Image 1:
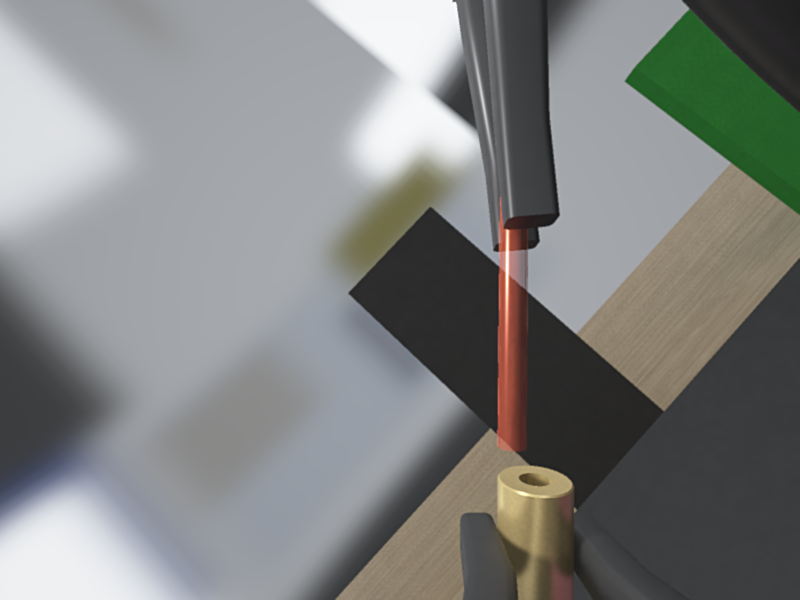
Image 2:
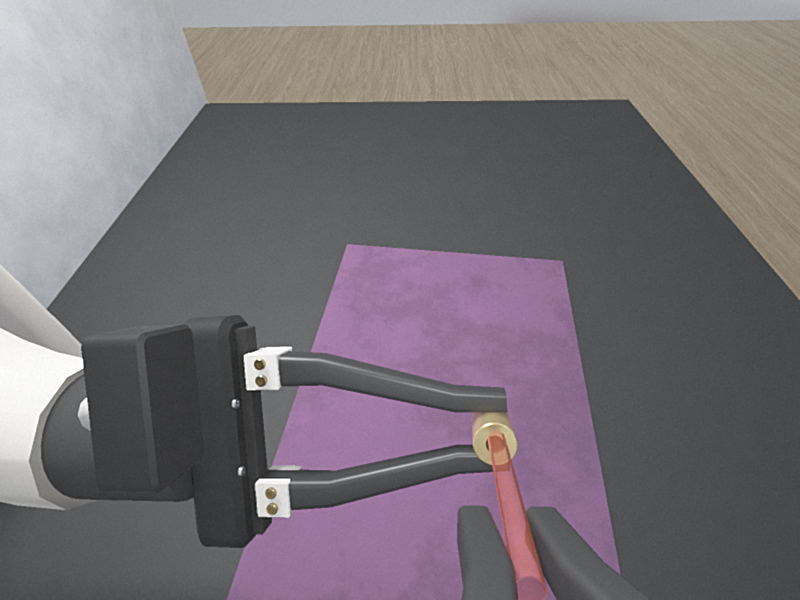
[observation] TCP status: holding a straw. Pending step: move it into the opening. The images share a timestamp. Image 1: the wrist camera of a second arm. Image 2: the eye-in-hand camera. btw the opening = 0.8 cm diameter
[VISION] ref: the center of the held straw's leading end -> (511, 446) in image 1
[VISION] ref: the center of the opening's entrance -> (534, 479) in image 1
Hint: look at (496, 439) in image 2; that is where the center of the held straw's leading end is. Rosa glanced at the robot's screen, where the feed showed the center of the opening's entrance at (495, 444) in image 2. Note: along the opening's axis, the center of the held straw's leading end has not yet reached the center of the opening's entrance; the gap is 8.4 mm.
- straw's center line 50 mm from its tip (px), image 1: (513, 254)
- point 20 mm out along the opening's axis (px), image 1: (534, 402)
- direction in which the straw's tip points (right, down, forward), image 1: [-0.01, 1.00, -0.01]
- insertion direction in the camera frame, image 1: [0.00, 1.00, 0.00]
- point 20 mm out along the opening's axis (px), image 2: (499, 466)
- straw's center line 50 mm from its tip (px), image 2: (512, 511)
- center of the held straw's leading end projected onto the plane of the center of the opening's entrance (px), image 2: (495, 431)
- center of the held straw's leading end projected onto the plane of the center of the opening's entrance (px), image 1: (511, 478)
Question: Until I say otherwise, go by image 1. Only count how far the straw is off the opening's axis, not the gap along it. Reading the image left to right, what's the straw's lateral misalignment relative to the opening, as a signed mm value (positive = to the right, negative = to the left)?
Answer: -5.7 mm
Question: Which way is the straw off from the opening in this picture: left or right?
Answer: left
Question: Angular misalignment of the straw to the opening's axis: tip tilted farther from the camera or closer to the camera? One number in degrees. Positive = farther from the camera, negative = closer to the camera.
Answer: -1
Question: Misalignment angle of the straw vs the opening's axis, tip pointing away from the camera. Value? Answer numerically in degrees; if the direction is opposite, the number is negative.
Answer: -1
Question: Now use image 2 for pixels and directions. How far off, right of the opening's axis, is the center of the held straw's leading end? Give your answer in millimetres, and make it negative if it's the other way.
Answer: 1.0
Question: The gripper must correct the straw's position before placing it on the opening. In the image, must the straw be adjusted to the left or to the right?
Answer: To the left
